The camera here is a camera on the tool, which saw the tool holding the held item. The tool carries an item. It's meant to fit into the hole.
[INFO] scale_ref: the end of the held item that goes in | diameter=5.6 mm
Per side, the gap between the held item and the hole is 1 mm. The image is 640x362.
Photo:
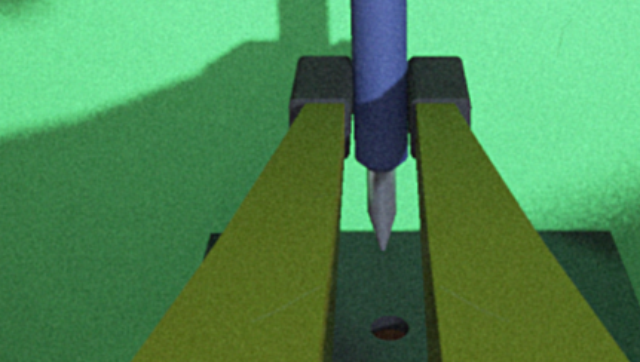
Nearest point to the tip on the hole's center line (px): (389, 250)
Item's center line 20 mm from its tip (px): (381, 154)
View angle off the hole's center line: 52°
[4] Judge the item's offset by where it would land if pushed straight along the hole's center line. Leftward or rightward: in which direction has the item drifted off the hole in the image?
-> Leftward
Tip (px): (382, 249)
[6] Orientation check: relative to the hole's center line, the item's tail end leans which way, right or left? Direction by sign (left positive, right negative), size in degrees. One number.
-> 1
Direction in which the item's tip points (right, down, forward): [0.02, 0.94, 0.35]
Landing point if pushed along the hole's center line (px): (383, 327)
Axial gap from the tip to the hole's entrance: 17.5 mm
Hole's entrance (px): (389, 328)
